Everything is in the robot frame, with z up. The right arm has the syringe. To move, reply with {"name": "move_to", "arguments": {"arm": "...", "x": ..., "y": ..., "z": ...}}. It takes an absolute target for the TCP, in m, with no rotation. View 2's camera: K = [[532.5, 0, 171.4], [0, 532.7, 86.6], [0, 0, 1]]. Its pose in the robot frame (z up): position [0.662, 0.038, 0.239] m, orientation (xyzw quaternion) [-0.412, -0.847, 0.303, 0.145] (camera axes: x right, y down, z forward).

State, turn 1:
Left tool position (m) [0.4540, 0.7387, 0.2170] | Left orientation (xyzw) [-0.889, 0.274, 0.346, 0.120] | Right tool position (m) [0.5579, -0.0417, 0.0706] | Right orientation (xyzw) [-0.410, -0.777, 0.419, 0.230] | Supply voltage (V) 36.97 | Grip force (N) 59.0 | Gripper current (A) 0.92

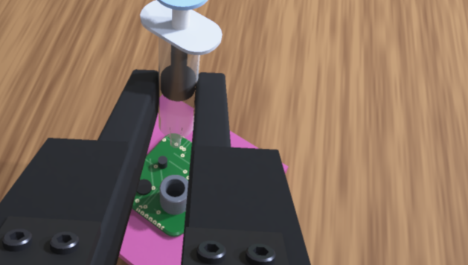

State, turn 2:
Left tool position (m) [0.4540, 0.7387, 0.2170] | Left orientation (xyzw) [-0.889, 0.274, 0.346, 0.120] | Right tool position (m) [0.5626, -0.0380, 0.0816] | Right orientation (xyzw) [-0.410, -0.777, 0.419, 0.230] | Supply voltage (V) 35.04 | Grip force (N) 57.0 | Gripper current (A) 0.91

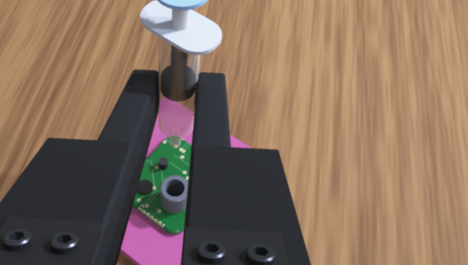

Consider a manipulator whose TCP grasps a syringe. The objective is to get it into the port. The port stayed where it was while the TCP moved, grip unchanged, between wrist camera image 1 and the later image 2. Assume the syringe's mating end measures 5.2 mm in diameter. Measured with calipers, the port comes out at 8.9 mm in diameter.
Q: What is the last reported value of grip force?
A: 57.0 N
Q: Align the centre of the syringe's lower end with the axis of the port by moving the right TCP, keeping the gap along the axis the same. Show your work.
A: Now at [0.5626, -0.0380, 0.0816]
Move by [0.0042, 0.0030, 0.0000]
x: 0.5626 + 0.0042 = 0.5668
y: -0.0380 + 0.0030 = -0.0350
z: 0.0816 + 0.0000 = 0.0816
=> {"name": "move_to", "arguments": {"arm": "right", "x": 0.5668, "y": -0.0350, "z": 0.0816}}
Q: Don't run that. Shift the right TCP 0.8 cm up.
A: {"name": "move_to", "arguments": {"arm": "right", "x": 0.5626, "y": -0.0380, "z": 0.0896}}
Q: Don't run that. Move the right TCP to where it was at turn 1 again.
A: {"name": "move_to", "arguments": {"arm": "right", "x": 0.5579, "y": -0.0417, "z": 0.0706}}
